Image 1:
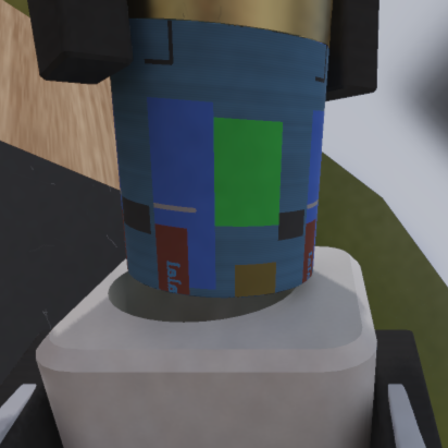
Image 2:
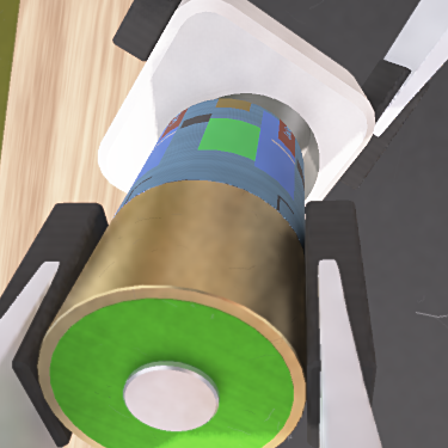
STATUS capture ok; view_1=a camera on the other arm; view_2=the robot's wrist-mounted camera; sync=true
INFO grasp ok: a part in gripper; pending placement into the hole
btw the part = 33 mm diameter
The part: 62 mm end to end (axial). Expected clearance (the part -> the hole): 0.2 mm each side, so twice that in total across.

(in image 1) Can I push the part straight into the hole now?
No. Swing the part's rear end 5° left and 2° to the near side, pivoting on its tip. Move the part 3.3 mm left and 1.4 mm to the near side. Then slide it straight in.
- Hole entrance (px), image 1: [206, 280]
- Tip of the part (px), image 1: [223, 266]
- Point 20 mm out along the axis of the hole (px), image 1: [193, 165]
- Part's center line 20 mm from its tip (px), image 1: [222, 151]
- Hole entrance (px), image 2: [246, 164]
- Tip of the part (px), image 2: [230, 169]
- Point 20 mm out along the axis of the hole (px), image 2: [246, 209]
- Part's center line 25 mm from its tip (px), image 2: [214, 231]
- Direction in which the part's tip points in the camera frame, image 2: [0.02, -0.50, 0.87]
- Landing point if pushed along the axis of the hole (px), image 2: [230, 165]
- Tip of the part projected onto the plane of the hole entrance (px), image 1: [224, 276]
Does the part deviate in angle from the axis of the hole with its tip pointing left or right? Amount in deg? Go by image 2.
5° right
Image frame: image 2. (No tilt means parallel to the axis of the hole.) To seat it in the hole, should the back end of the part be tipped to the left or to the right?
right
